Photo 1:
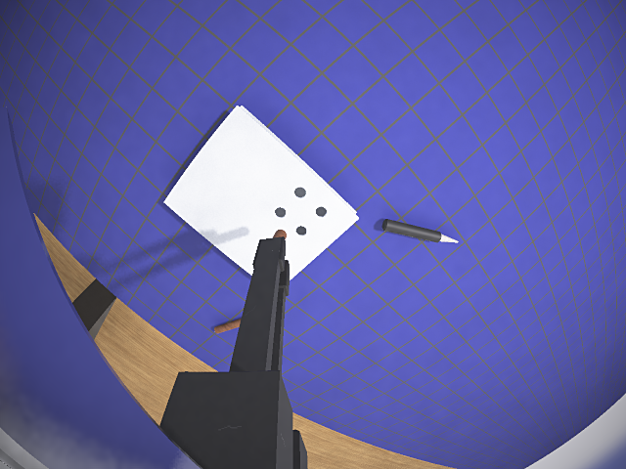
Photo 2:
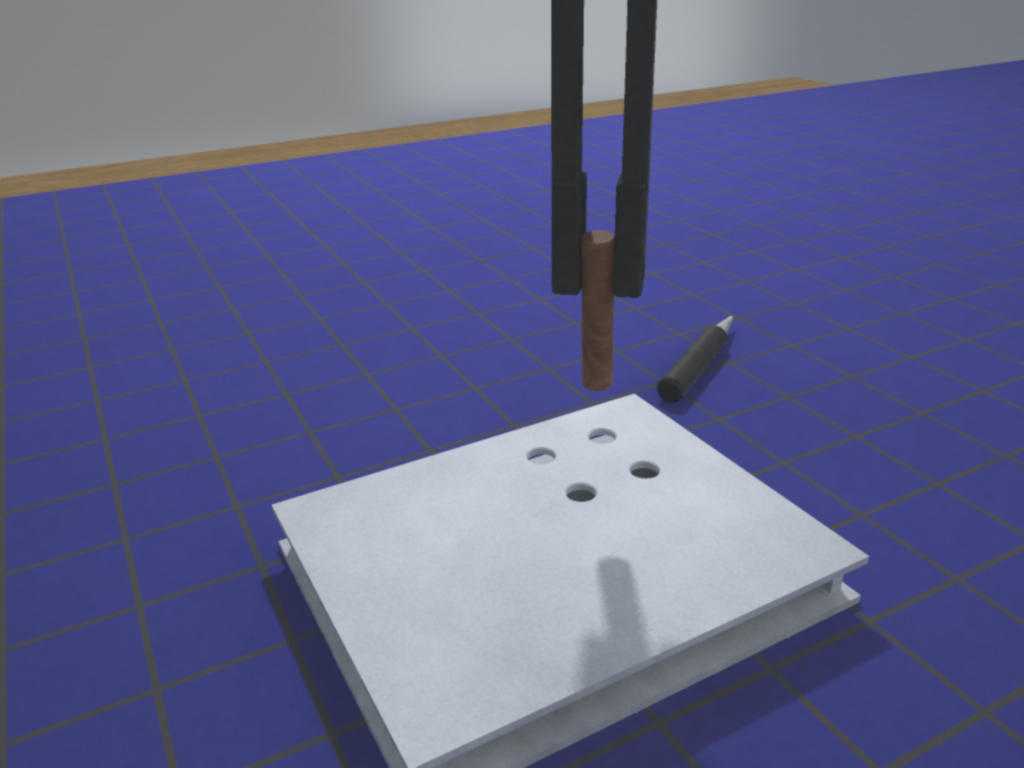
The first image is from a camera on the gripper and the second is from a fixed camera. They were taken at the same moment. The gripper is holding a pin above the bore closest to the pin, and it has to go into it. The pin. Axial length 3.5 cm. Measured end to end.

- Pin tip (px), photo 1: (281, 234)
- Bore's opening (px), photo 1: (280, 212)
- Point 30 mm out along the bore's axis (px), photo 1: (274, 232)
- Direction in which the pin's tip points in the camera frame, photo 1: [0.12, -0.42, 0.90]
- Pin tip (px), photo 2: (597, 383)
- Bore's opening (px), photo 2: (580, 492)
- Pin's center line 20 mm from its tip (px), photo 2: (597, 303)
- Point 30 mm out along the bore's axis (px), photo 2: (582, 376)
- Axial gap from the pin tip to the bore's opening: 2.7 cm
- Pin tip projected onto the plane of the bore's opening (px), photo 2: (594, 485)
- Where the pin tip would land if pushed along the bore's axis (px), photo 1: (285, 216)

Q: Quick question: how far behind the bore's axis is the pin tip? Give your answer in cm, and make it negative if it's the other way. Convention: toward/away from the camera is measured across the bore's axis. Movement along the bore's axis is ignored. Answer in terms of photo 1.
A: 0.2

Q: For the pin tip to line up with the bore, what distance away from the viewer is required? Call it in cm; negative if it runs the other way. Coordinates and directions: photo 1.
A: -0.2

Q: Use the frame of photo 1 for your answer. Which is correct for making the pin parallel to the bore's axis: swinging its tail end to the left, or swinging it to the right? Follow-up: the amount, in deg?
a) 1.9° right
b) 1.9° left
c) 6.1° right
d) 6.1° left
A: c

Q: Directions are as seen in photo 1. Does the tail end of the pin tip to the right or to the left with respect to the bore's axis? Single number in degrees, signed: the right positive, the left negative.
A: -6.1

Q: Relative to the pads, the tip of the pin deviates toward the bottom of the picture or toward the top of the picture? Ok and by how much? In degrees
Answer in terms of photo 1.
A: Hard to tell from this view: somewhere between 29.0° up and 19.0° down. A closer look or another angle would help.
